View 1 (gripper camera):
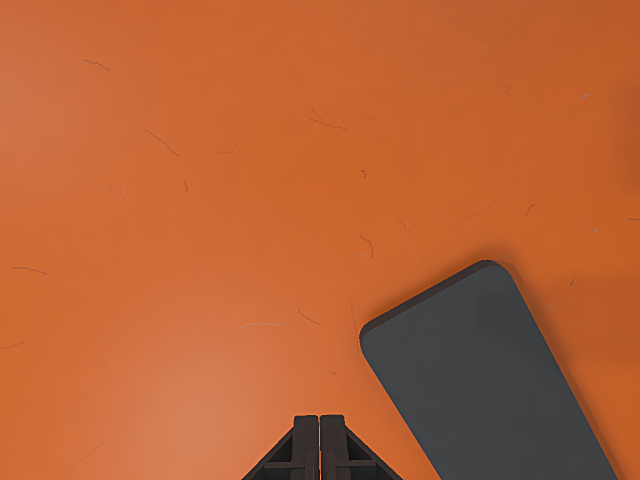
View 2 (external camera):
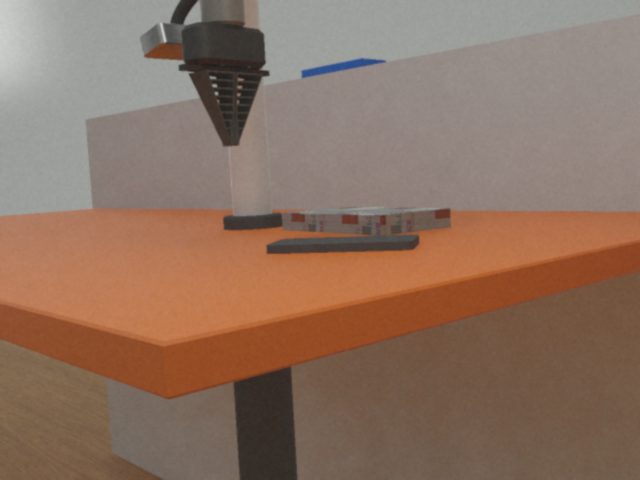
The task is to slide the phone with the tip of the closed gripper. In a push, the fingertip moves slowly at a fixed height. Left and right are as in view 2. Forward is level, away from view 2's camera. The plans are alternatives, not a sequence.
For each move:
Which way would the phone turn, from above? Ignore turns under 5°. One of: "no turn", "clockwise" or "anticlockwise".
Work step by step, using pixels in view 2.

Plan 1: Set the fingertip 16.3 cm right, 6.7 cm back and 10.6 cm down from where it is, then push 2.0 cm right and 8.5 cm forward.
Center of mass: [343, 244]
Path: [407, 249] to [416, 240]
Looking along the push, its line passes 7.2 cm right of the center of mass.
Pushing on the right turns it counterclockwise.
Answer: anticlockwise

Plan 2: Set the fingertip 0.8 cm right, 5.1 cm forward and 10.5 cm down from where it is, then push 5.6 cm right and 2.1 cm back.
Center of mass: [343, 244]
Path: [250, 245] to [302, 244]
The line of the push goes through the center of mass.
That leaves almost no lever to turn it.
Answer: no turn

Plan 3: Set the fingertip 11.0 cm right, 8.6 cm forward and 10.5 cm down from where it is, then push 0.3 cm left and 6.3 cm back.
Center of mass: [343, 244]
Path: [344, 237] to [343, 243]
The line of the push goes through the center of mass.
That leaves almost no lever to turn it.
Answer: no turn
